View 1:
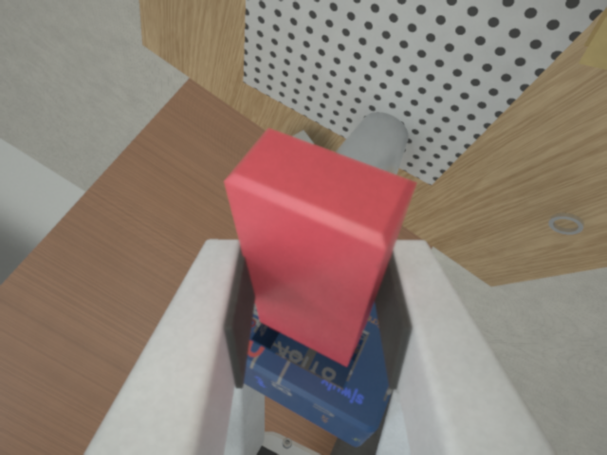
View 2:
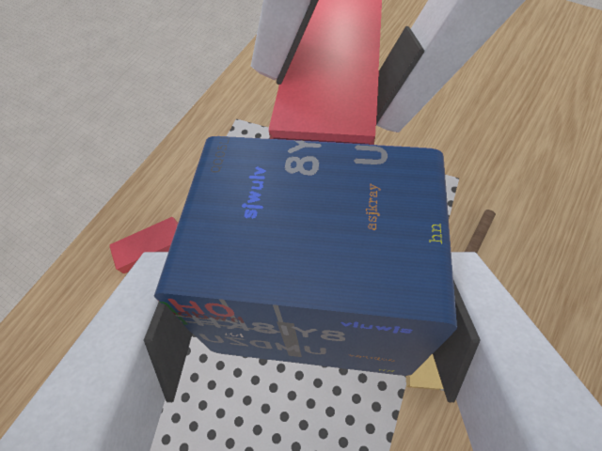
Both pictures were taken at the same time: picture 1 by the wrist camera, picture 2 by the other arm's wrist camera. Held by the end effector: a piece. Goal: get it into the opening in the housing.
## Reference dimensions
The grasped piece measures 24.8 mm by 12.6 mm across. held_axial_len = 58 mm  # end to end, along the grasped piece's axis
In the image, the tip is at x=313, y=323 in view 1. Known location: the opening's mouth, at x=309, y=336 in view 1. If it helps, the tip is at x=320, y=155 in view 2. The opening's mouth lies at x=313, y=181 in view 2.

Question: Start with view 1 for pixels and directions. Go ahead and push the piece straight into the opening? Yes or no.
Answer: Yes. It's lined up and straight, so slide it straight in.
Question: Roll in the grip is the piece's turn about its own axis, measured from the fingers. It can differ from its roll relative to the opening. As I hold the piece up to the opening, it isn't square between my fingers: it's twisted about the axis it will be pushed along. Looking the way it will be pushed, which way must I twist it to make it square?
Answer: Counterclockwise
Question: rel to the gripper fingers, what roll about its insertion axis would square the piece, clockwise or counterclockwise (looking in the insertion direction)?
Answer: counterclockwise
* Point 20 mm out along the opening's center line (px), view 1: x=309, y=308
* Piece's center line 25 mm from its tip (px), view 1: x=315, y=281
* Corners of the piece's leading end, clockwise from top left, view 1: x=285, y=289, x=360, y=325, x=344, y=361, x=266, y=321
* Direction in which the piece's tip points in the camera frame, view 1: [0.00, 0.56, 0.83]
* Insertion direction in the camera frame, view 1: [0.01, 0.57, 0.82]
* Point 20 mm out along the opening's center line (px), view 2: x=322, y=118
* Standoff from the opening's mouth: 9 mm
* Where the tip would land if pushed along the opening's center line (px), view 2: x=317, y=183
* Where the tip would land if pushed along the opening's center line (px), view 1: x=312, y=334
